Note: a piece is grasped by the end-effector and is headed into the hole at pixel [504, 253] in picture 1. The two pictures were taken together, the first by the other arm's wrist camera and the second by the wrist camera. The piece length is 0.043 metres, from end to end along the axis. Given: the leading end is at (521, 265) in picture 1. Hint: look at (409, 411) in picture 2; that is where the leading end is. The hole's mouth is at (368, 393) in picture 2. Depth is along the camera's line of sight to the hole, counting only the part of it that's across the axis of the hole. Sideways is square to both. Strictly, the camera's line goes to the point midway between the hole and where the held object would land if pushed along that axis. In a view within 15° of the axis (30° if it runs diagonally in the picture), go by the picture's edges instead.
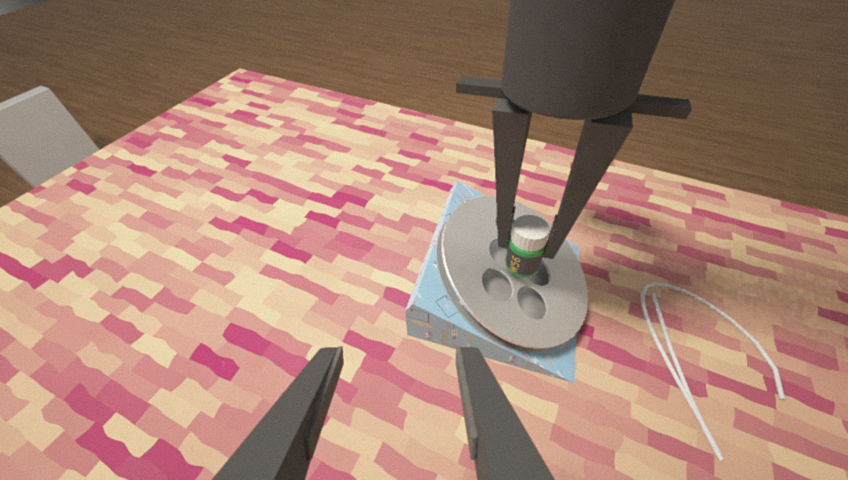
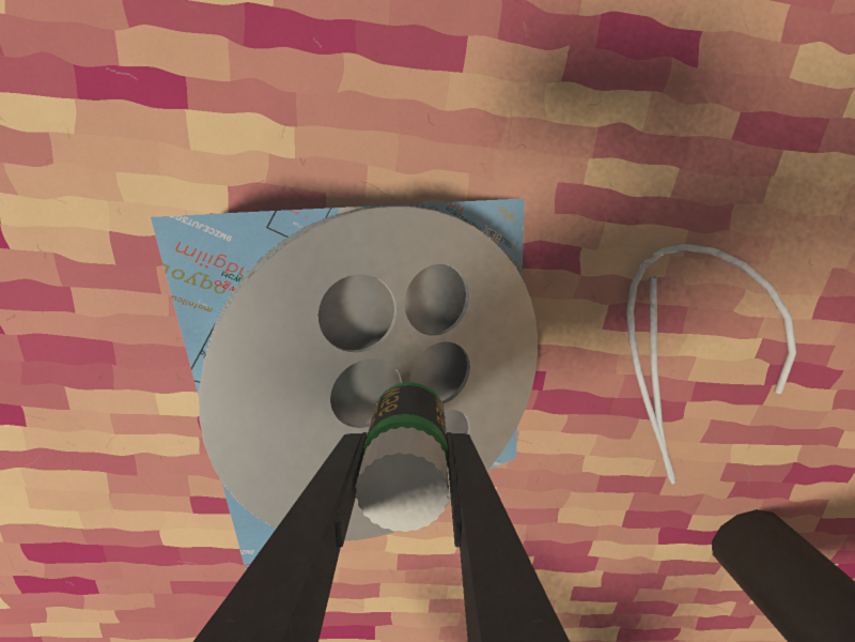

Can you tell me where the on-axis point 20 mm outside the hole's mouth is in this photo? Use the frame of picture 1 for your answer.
(518, 240)
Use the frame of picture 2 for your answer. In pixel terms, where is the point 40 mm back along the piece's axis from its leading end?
(402, 486)
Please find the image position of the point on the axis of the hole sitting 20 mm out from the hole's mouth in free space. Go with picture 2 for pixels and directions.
(386, 420)
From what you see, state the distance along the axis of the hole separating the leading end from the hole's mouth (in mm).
6.2 mm
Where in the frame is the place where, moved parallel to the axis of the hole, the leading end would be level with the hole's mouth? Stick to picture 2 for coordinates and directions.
(403, 404)
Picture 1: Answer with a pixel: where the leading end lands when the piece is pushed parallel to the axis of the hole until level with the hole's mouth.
(517, 269)
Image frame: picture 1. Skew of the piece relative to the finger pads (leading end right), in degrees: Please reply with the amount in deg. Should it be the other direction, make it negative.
0
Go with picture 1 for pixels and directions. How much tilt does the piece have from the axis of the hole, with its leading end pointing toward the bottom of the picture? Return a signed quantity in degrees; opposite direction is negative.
+24
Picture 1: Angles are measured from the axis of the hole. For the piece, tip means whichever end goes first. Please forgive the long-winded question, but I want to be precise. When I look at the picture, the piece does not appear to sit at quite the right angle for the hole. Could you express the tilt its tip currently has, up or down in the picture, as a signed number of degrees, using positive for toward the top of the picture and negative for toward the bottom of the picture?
-24°
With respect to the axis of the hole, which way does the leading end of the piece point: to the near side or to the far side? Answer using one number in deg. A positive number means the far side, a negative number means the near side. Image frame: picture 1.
+11
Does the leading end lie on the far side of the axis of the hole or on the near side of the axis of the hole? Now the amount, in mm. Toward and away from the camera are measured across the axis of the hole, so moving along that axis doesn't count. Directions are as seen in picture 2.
far side, 13.8 mm
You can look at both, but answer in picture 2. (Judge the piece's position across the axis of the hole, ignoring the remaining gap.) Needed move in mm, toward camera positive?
13.8 mm
